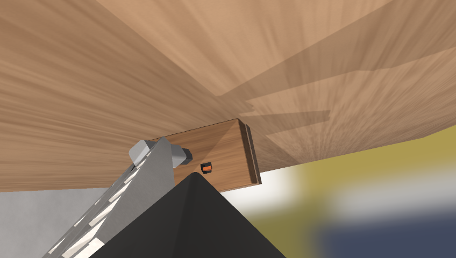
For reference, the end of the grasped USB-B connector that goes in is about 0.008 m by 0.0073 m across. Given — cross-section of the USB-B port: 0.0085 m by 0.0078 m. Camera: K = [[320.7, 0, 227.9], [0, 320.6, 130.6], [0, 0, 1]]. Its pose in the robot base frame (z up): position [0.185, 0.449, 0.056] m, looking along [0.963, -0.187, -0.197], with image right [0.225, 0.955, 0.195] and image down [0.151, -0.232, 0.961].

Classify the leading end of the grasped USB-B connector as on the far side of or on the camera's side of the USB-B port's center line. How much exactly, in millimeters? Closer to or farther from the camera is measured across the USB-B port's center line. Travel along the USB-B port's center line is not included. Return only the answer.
Far side, 1.9 mm
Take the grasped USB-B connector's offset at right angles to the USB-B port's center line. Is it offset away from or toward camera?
Away
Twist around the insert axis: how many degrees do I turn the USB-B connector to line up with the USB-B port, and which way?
24°, clockwise
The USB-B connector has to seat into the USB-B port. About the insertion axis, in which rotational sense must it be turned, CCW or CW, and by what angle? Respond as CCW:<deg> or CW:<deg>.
CW:24
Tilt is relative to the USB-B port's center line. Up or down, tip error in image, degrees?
Up 3°
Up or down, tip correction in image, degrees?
Down 3°
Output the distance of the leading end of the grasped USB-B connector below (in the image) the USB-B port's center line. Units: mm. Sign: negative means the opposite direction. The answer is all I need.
-4.9
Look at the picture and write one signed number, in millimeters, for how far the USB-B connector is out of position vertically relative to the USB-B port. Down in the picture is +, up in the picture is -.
-4.9 mm
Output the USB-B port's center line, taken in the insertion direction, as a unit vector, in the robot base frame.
[1.00, 0.00, 0.00]
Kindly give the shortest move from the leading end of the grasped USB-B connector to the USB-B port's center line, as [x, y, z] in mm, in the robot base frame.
[0.0, 0.0, 5.2]
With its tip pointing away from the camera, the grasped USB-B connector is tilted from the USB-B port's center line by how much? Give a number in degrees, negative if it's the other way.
-9
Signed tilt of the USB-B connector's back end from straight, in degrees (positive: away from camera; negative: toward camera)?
+9°
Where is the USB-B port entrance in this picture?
(206, 168)
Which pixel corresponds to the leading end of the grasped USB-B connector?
(186, 157)
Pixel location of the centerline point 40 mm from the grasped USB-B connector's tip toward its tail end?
(147, 153)
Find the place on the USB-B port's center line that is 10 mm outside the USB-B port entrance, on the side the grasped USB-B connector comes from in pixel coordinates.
(202, 167)
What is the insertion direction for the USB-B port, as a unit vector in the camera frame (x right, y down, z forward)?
[0.23, 0.15, 0.96]
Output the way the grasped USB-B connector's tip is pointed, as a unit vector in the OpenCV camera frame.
[0.38, 0.12, 0.92]
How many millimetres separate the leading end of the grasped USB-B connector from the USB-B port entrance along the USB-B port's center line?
Unclear at this size: roughly 36 to 61 mm. A closer look would settle it.
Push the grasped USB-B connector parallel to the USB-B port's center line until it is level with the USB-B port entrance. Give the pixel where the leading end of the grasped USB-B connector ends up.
(205, 161)
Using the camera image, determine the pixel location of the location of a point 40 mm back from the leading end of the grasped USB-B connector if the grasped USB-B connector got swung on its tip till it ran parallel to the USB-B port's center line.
(159, 151)
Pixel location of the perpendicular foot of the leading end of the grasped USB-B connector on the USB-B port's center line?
(188, 165)
